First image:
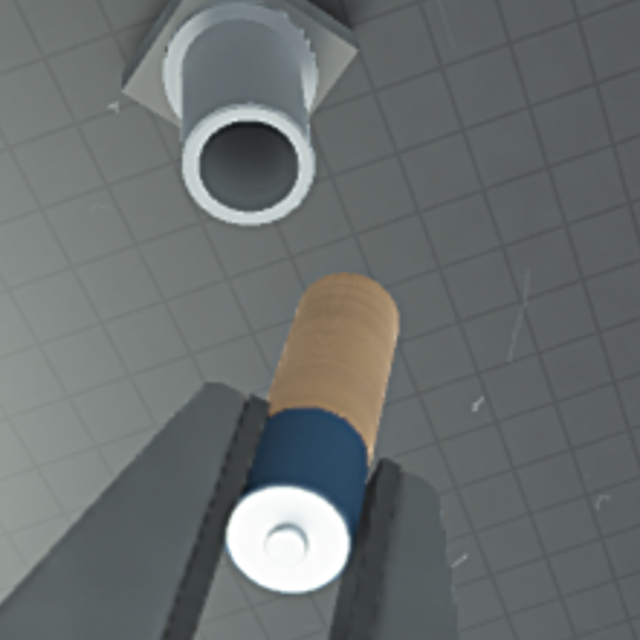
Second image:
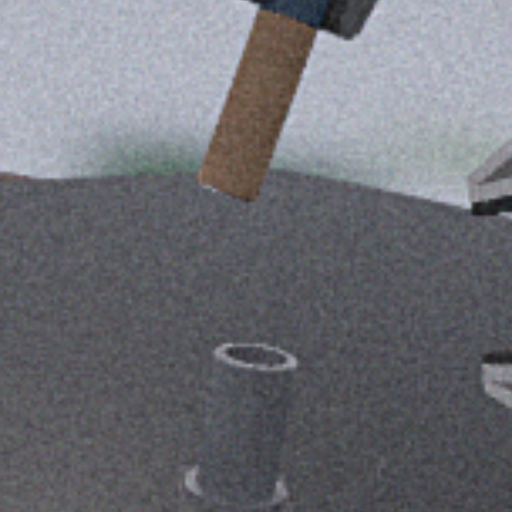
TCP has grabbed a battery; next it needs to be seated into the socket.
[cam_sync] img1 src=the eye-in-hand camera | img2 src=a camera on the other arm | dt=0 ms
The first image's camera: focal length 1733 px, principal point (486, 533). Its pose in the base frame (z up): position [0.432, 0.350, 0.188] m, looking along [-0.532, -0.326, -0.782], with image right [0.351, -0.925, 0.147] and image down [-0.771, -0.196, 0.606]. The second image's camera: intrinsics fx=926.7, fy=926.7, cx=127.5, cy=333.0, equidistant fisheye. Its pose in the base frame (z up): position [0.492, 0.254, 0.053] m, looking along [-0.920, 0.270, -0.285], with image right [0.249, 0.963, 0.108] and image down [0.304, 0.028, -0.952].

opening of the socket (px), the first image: (249, 166)
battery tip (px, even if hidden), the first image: (348, 319)
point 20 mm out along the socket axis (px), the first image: (256, 251)
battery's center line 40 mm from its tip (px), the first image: (294, 515)
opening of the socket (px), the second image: (256, 355)
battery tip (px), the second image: (225, 192)
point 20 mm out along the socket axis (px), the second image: (273, 243)
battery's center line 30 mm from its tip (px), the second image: (287, 22)
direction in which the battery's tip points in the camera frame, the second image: [-0.33, 0.91, 0.26]
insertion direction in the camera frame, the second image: [-0.11, 0.95, 0.29]
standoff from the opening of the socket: 28.0 mm
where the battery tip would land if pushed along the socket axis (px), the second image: (204, 352)
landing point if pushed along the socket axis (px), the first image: (327, 194)
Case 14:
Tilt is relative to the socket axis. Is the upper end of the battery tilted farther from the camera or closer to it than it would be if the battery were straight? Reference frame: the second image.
farther
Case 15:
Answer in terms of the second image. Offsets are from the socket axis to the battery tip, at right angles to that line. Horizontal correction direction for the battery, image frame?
right
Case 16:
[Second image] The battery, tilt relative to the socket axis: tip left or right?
left
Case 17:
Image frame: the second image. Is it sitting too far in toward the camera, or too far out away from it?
Too far in toward the camera
